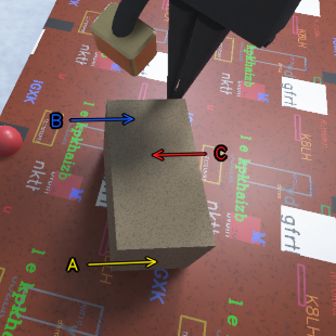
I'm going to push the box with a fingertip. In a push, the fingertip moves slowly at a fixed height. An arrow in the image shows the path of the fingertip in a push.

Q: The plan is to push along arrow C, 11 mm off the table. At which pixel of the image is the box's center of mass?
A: [147, 186]

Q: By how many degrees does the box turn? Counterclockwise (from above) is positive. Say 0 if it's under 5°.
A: 21
